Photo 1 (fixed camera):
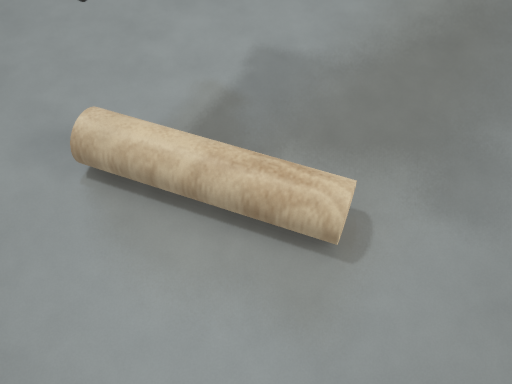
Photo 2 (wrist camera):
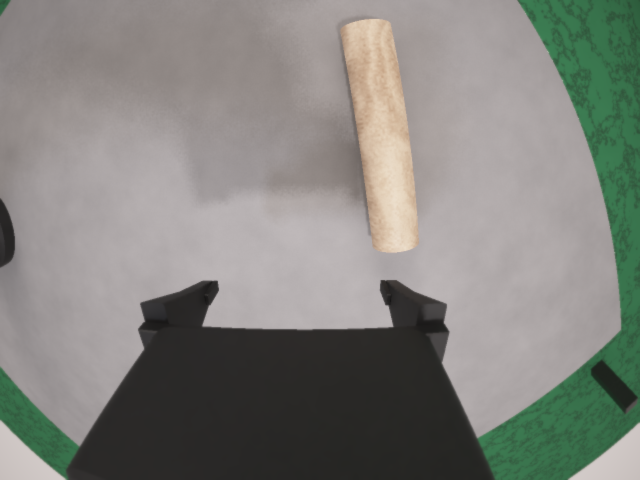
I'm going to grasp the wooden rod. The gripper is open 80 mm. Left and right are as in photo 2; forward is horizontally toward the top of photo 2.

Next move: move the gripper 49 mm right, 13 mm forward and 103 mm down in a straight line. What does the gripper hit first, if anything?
The wooden rod
